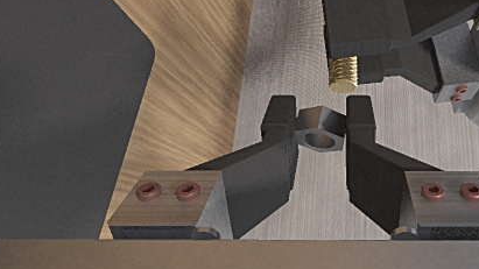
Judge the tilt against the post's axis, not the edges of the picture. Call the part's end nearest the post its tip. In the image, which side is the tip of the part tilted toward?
Right
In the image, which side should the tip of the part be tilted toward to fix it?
Left
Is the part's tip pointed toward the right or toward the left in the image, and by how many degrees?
Toward the right, 9°
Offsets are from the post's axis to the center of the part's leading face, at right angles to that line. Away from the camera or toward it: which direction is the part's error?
Away from the camera.
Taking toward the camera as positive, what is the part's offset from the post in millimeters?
-6.3 mm
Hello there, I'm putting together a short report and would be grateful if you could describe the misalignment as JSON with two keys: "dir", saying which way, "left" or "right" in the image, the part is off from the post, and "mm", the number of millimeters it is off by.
{"dir": "left", "mm": 6.6}
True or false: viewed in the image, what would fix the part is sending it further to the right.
True
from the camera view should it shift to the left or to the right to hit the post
to the right
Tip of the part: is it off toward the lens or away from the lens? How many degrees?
Away from the lens, 8°
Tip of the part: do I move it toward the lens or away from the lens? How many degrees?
Toward the lens, 8°
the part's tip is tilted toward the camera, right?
no
